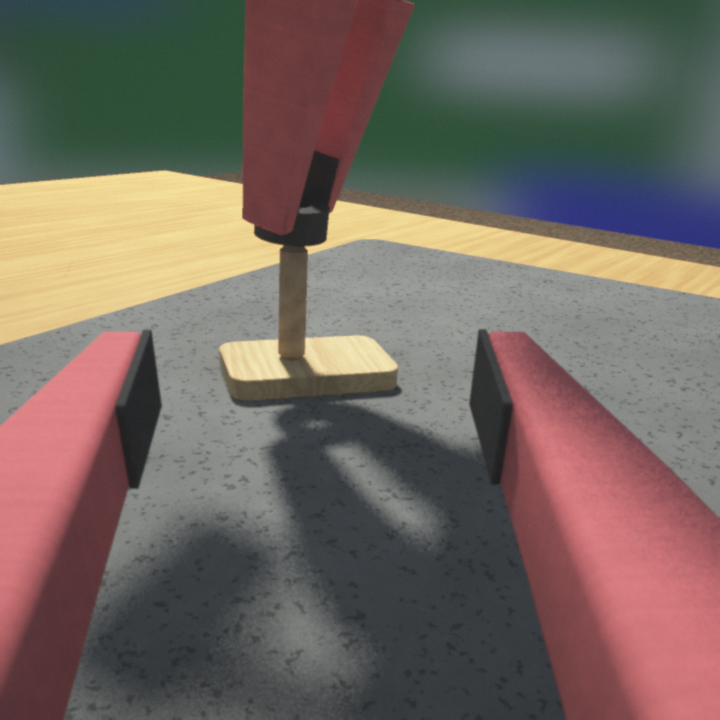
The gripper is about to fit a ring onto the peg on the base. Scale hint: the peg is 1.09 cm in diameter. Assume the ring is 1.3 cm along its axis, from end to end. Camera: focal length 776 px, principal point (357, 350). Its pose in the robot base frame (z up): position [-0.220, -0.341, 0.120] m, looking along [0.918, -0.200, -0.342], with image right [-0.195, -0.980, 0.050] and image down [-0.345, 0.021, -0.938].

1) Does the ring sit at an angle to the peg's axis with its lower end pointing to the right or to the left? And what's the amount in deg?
Left, 3°

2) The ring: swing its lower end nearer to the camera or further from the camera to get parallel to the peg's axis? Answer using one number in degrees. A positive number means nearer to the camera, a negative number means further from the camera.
4

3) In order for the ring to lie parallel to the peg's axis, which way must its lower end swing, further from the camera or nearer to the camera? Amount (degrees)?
Nearer, 4°

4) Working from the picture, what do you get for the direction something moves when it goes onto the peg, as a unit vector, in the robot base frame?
[0.00, 0.00, -1.00]

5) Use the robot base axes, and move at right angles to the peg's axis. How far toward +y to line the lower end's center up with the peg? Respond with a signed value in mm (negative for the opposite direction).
-1

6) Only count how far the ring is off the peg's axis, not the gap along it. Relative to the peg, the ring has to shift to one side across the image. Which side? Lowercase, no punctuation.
right

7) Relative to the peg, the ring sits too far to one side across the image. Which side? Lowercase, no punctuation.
left

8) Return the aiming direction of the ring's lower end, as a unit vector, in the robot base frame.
[0.07, 0.05, -1.00]

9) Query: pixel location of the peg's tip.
(293, 244)

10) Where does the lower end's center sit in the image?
(290, 236)

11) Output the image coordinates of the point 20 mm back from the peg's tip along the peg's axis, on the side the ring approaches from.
(295, 192)

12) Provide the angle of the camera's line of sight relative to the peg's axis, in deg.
78°

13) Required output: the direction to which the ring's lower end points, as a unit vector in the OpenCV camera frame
[-0.11, 0.91, 0.40]

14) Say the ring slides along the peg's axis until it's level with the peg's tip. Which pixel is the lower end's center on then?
(290, 244)
